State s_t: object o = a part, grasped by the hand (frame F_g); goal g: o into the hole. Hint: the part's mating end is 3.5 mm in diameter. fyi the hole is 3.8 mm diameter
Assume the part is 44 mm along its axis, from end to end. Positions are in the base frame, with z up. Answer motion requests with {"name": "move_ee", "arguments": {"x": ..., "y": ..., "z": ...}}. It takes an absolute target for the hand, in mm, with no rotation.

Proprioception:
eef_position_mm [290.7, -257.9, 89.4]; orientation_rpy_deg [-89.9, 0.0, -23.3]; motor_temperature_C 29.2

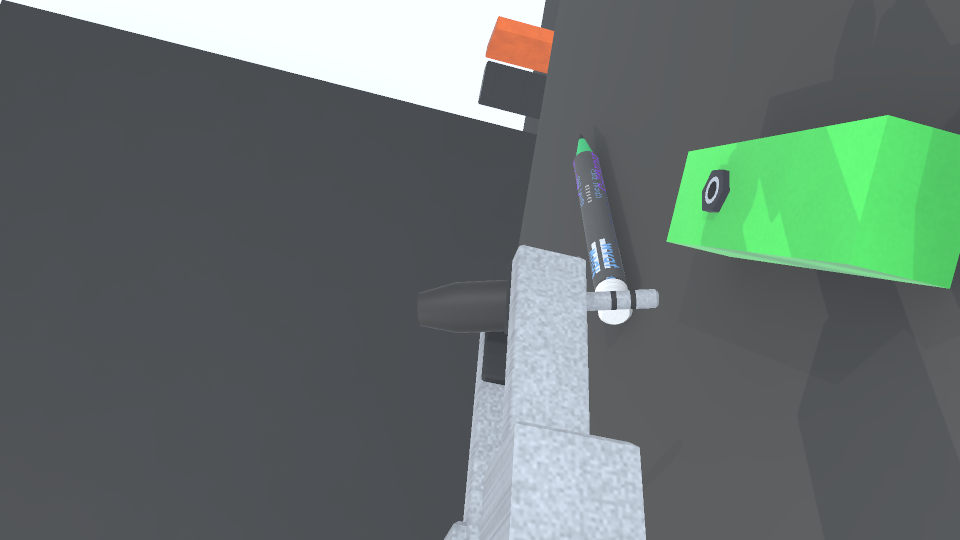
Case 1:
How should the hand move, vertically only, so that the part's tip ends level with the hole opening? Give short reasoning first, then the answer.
Now at [290.7, -257.9, 89.4]
Move by [0.0, 0.0, -10.5]
x: 290.7 + 0.0 = 290.7
y: -257.9 + 0.0 = -257.9
z: 89.4 - 10.5 = 78.9
=> {"name": "move_ee", "arguments": {"x": 290.7, "y": -257.9, "z": 78.9}}
